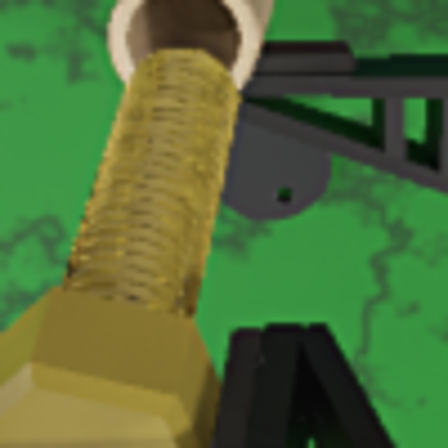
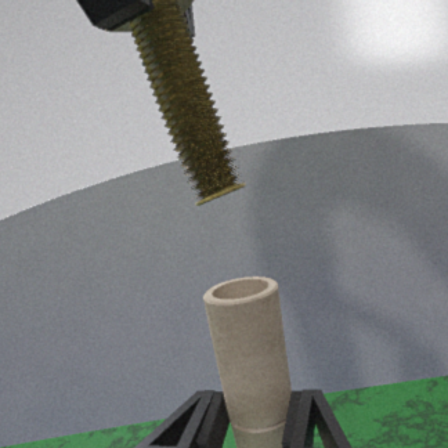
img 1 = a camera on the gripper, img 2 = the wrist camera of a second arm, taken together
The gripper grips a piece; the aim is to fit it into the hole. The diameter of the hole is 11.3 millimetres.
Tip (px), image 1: [183, 95]
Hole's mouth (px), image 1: [183, 40]
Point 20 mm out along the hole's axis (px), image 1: [156, 94]
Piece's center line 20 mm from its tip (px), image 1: [146, 229]
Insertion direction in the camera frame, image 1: [-0.02, -0.45, 0.89]
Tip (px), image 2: [221, 196]
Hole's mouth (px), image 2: [240, 288]
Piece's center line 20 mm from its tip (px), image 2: [183, 96]
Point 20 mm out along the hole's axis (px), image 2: [226, 186]
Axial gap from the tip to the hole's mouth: 18.6 mm
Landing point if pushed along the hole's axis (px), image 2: [235, 292]
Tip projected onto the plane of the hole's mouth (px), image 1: [205, 45]

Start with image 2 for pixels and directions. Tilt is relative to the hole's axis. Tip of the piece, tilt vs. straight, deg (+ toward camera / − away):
6°

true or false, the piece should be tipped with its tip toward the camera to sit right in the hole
false

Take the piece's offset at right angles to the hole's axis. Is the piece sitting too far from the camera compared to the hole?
No

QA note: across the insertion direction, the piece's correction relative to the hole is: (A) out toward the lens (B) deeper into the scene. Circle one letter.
B

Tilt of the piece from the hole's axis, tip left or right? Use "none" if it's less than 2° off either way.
Right

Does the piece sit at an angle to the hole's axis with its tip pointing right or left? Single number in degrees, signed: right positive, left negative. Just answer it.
13
